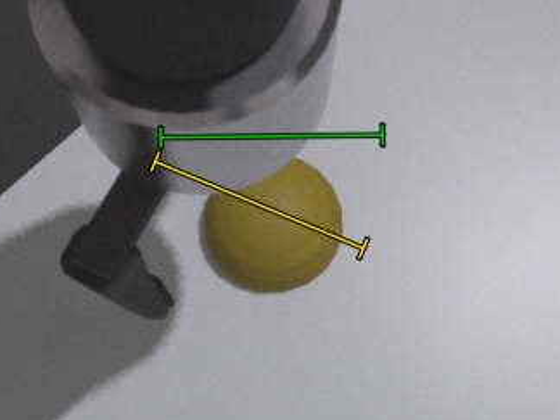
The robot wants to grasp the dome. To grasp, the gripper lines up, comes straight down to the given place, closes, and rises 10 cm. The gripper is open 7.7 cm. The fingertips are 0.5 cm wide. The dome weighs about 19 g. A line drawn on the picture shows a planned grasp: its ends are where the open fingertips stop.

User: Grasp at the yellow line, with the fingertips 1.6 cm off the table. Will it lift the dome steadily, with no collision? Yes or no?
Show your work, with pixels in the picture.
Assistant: Open fingertips: (155, 161) and (363, 248)
Way in: clear.
The fingers overlap it by 0.9 cm from their tips.
They meet a corner or a slope.
That's too steep for friction to hold.
Answer: No
